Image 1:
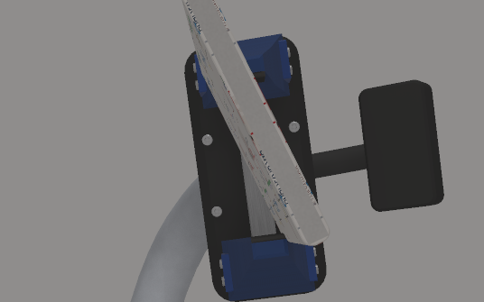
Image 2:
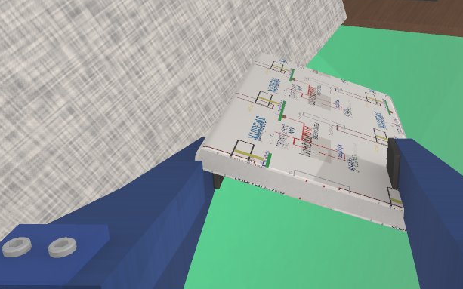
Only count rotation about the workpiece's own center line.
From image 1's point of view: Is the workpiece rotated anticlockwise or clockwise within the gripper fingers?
anticlockwise
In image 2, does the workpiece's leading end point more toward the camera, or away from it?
away
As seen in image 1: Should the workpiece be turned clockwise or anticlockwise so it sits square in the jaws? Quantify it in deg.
18.5° clockwise
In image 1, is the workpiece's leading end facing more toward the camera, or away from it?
toward
